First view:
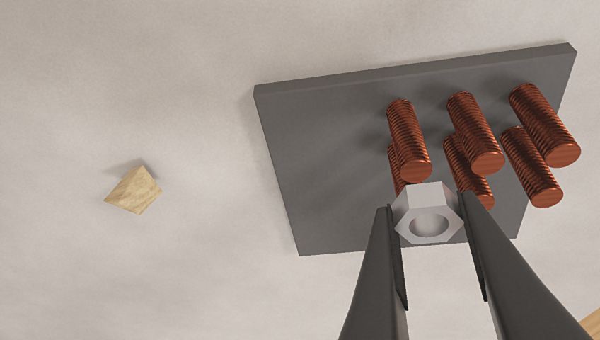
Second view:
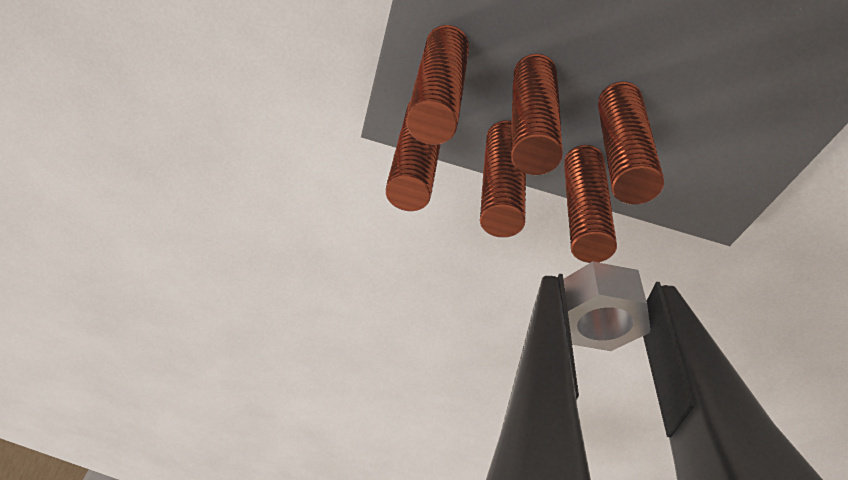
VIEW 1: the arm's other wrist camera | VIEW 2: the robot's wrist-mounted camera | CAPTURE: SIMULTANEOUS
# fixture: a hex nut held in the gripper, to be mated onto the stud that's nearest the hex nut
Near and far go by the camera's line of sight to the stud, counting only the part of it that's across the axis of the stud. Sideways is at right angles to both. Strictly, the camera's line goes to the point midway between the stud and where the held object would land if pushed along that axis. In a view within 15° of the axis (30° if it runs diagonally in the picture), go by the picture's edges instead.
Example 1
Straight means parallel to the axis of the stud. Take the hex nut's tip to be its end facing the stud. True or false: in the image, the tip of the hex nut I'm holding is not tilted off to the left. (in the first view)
True

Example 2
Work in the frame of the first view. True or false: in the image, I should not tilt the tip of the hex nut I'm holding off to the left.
False

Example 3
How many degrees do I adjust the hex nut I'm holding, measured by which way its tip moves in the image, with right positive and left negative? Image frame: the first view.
-3°
